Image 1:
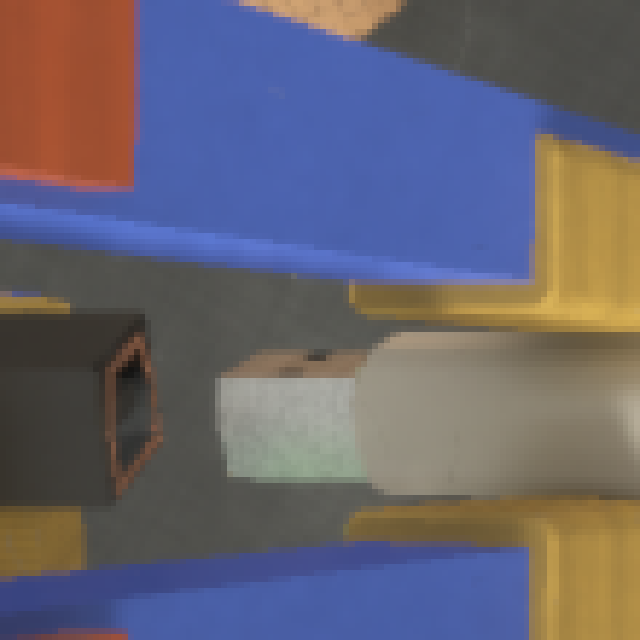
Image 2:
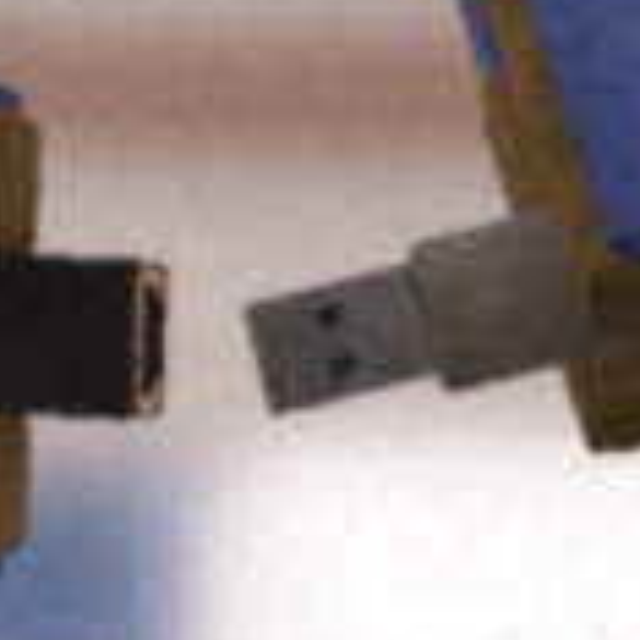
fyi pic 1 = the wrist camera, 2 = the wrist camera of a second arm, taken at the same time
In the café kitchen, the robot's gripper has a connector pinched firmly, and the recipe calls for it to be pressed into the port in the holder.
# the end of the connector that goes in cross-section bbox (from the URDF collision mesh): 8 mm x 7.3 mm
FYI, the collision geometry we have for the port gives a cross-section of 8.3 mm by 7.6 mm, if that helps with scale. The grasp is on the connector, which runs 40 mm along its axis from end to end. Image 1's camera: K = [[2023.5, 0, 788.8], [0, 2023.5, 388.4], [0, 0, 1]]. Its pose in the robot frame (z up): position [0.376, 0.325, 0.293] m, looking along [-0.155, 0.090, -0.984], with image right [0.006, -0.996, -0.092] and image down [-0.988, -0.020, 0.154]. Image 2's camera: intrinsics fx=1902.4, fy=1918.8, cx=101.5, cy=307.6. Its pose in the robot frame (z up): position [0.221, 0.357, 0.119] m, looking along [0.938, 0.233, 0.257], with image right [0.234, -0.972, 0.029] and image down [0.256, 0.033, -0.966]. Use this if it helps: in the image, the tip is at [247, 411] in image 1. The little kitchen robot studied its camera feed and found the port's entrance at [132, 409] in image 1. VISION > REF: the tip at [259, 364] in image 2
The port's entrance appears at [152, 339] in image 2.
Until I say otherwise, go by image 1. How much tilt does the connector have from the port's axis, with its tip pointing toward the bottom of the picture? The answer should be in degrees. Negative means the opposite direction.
0
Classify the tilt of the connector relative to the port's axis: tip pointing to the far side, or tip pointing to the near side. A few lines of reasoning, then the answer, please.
If it were straight, the connector would be seen about 74° from end-on
It's seen about 55° from end-on
Its tail end leans 74 - 55 = 19° to the near side, so its tip points to the far side
=> Far side
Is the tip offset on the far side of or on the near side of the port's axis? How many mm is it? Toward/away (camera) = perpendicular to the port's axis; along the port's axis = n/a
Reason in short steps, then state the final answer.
Image 1: tip at [247, 411], port at [132, 409]
Image 2: tip at [259, 364], port at [152, 339]
Let g be the gap along the axis, d the offset away from image 1's camera, and s the offset downward in image 1
s ≈ 0.1 mm
In image 1 it looks 8.1 mm out along the axis: 0.94 g + 0.33 d = 8.1
In image 2 it looks 1.4 mm across the axis (down is positive): 0.92 d - 0.39 s = 1.4
Solving: g = 8.1 mm, d = 1.6 mm
=> Far side, 1.6 mm
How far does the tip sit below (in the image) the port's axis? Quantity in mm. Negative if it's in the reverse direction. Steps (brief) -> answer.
Tip at [247, 411], port at [132, 409]
Gap along the axis ≈ 8.0 mm
Pushed straight in, it lands at [139, 410]
Its miss has a component of 1.0 px toward the bottom of the picture
Scale that way ≈ 13.68 px/mm
Offset = 1.0 / 13.68 = 0.1 mm
=> 0.1
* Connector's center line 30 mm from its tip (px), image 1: [621, 414]
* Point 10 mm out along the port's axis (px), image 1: [268, 410]
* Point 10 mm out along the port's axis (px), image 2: [288, 345]
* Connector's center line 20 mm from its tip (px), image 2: [535, 292]
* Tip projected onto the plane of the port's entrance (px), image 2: [149, 359]
